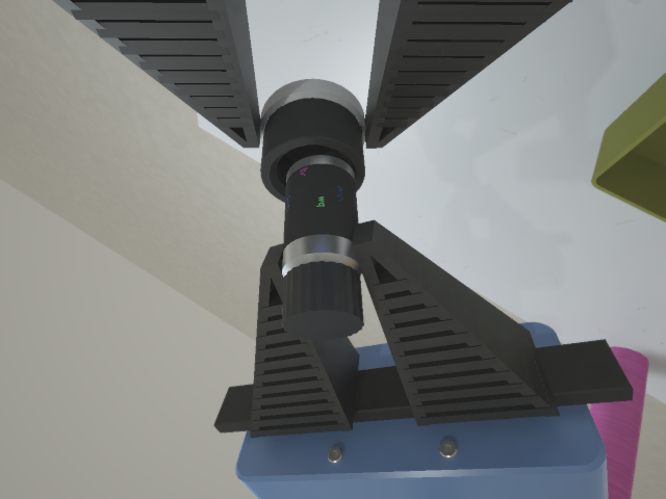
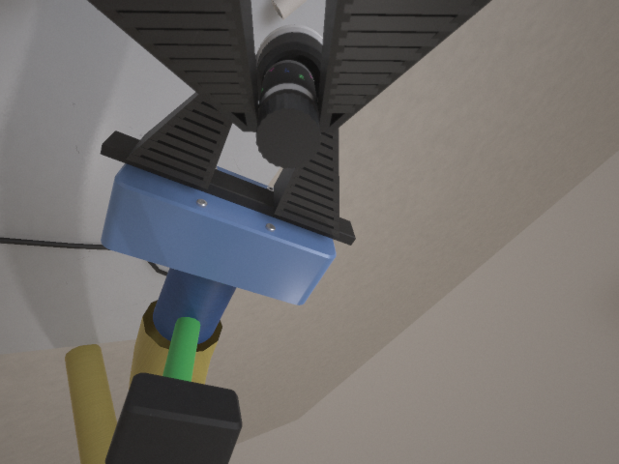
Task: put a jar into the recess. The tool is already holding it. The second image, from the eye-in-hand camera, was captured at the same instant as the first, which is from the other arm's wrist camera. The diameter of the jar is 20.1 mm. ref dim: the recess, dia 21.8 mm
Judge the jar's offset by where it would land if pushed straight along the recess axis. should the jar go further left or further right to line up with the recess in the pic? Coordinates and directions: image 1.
further left
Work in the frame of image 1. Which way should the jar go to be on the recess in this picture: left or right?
left
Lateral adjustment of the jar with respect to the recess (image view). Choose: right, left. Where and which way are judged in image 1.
Left
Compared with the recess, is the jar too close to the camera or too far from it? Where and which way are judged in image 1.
Too close
